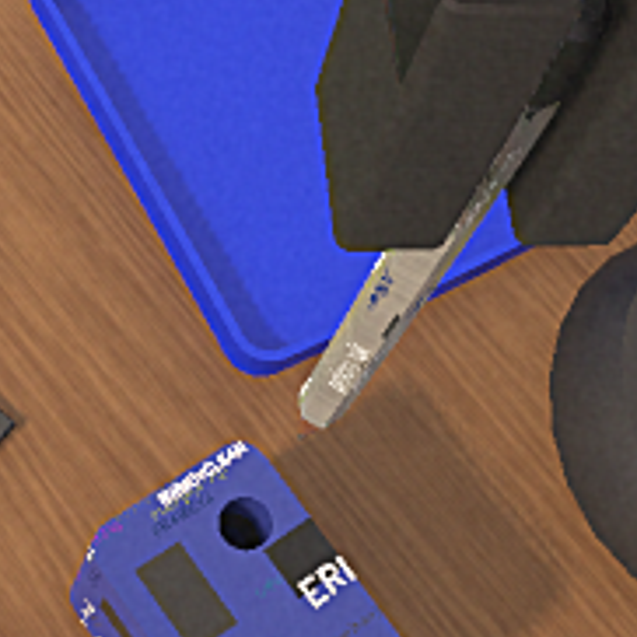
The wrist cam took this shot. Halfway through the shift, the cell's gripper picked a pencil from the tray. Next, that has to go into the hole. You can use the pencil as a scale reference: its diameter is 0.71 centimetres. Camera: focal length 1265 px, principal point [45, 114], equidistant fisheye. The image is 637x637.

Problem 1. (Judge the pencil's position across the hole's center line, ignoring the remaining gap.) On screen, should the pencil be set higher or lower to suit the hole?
lower
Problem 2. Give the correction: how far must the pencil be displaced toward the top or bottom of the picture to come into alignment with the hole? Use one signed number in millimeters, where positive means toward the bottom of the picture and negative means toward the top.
+3 mm
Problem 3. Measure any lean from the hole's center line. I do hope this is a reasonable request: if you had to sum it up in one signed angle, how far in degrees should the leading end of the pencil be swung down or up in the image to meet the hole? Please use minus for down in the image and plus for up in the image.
-2°
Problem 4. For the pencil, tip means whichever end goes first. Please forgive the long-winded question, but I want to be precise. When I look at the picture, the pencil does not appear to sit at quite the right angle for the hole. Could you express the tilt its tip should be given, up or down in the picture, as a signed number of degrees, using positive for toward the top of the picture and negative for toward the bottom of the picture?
-2°
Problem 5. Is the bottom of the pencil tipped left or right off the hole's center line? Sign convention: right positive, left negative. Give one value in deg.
3
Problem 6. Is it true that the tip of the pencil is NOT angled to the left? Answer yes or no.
yes
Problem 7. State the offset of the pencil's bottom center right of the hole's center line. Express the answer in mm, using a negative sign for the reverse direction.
-1
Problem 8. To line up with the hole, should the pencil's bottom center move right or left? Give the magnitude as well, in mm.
right, 1 mm
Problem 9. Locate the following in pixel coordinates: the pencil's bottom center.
[299, 437]
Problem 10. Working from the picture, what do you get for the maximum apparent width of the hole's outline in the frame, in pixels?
55 px
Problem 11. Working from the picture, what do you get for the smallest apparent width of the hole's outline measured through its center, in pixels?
52 px
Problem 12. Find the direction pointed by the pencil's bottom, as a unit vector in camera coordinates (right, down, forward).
[-0.01, 0.51, 0.86]
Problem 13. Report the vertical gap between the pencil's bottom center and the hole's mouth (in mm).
44 mm
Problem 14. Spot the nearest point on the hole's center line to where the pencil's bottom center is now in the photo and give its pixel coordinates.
[304, 455]
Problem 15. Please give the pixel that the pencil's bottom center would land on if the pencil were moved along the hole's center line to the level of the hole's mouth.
[241, 508]
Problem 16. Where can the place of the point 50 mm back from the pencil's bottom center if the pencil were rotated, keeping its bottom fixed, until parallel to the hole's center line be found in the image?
[398, 310]
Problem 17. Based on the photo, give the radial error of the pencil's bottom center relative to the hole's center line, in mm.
3 mm
